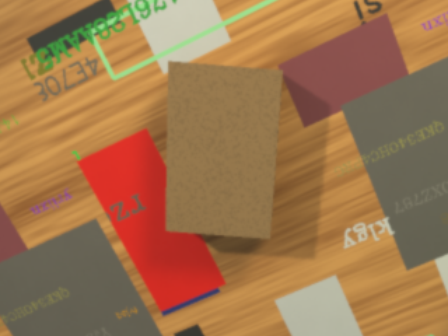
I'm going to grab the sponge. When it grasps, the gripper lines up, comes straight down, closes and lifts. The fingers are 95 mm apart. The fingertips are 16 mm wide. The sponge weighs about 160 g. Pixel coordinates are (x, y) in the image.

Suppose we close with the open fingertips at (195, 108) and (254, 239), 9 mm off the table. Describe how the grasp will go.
A finger hits the sponge on the way in.
